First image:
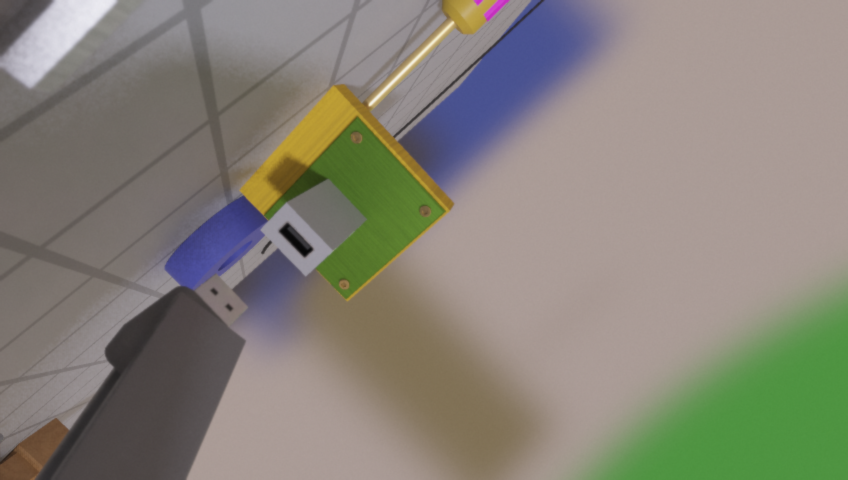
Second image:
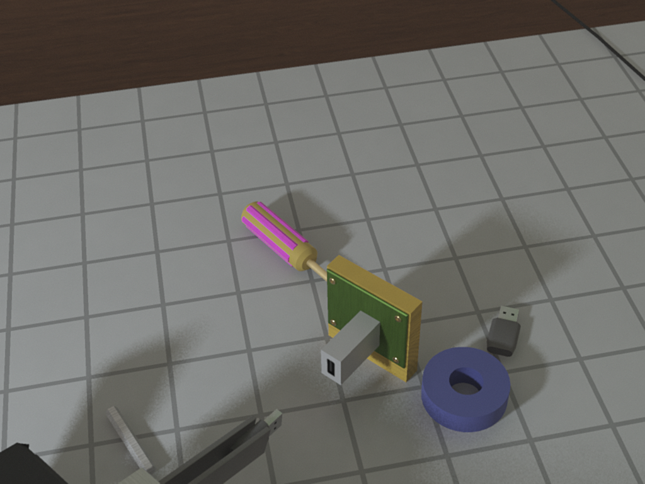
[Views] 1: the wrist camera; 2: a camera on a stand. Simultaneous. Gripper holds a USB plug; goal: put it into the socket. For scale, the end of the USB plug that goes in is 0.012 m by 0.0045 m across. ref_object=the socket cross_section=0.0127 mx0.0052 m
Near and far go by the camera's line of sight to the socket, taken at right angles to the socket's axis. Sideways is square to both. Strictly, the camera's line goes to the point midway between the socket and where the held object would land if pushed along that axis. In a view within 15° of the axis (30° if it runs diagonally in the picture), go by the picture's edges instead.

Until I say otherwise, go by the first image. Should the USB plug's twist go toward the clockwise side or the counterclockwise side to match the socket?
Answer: counterclockwise
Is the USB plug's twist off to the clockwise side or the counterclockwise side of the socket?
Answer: clockwise
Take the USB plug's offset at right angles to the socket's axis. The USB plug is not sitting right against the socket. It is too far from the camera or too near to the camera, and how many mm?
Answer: Too near to the camera, by 1.0 mm.
